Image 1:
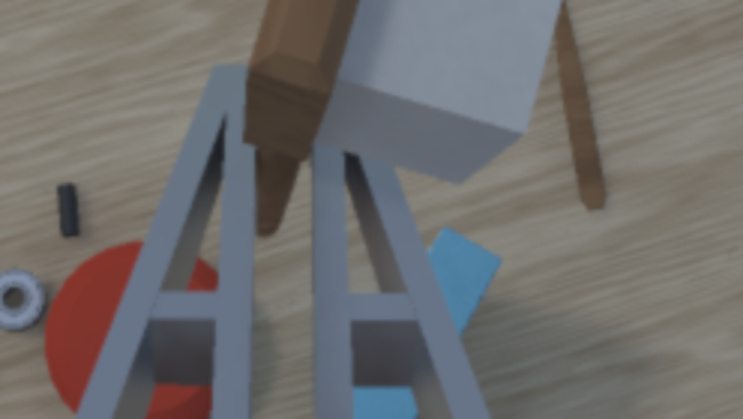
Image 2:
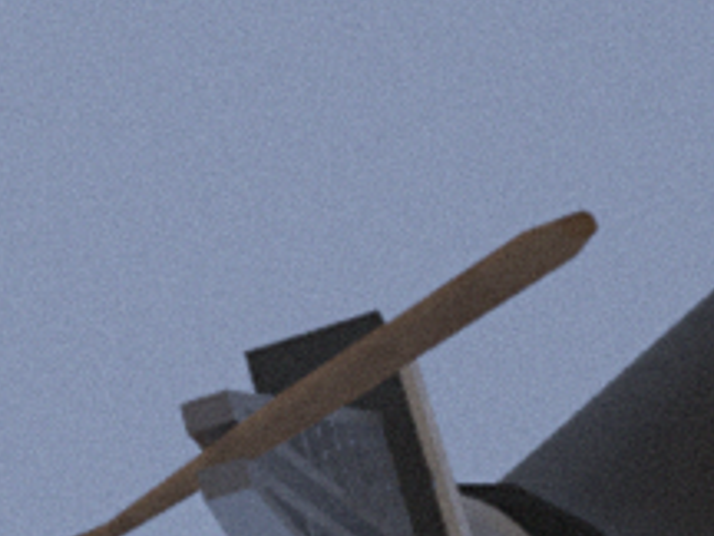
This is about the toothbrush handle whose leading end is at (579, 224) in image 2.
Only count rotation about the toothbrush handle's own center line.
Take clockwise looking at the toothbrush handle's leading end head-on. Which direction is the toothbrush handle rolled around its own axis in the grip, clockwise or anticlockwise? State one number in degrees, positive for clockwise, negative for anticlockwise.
-16
